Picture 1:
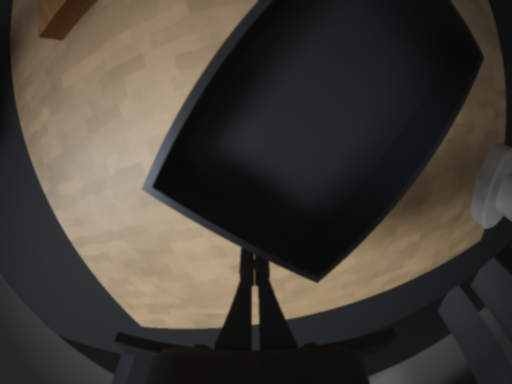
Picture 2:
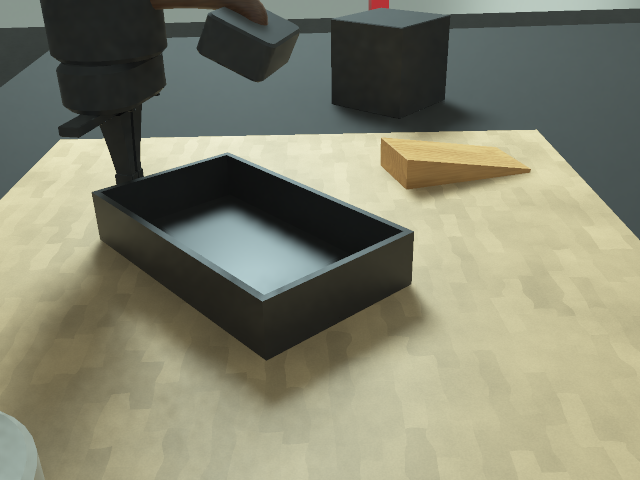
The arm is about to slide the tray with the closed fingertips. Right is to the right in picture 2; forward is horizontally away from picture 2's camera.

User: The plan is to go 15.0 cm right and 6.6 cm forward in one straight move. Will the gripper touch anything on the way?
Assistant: Yes.
